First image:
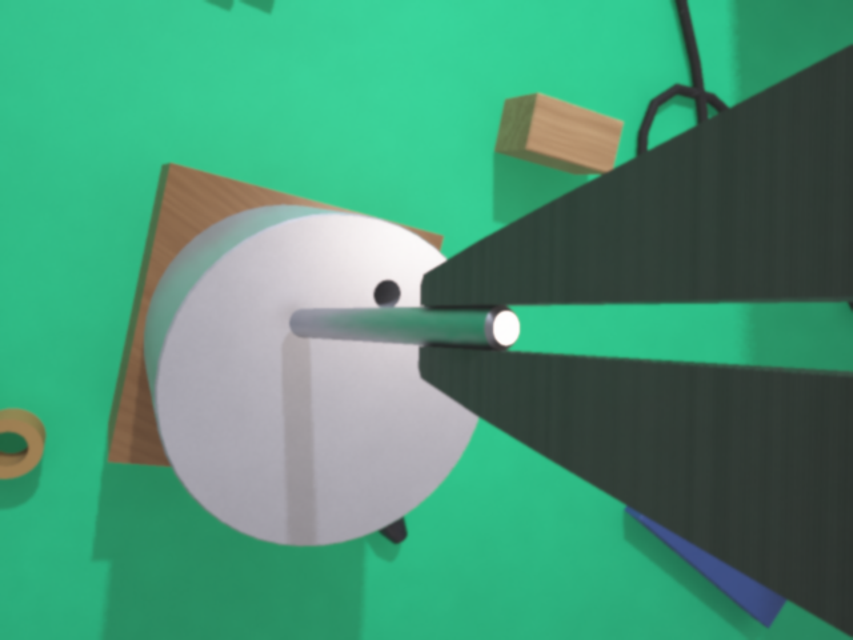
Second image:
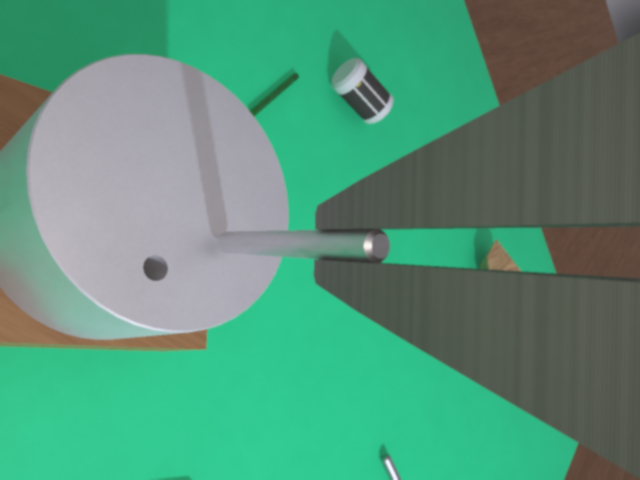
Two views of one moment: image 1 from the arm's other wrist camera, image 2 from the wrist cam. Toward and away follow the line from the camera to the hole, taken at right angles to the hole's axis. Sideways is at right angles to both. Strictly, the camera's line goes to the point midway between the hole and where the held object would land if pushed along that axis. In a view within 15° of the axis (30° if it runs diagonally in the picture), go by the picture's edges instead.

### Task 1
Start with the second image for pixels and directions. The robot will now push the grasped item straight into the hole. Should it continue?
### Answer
Not yet. Tilt the grasped item's rear end 8° toward the top of the picture and 12° further from the camera, pivoting on its tip. Move the grasped item 0.001 m toward the bottom of the picture and 0.022 m nearer to the camera. Then guide it straight in.
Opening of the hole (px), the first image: (387, 294)
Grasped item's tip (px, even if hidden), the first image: (301, 323)
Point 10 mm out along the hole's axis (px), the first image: (403, 301)
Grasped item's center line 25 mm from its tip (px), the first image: (357, 324)
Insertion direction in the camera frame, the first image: [-0.42, -0.19, 0.89]
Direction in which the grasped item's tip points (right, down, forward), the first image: [-0.57, -0.01, 0.82]
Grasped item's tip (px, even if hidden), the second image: (226, 242)
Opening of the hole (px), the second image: (155, 268)
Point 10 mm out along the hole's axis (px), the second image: (174, 262)
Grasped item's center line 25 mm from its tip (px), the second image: (268, 243)
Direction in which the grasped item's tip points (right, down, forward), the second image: [-0.57, -0.01, 0.82]
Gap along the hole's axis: 0.003 m
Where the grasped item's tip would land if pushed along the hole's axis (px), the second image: (220, 244)
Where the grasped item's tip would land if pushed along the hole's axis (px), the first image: (297, 320)
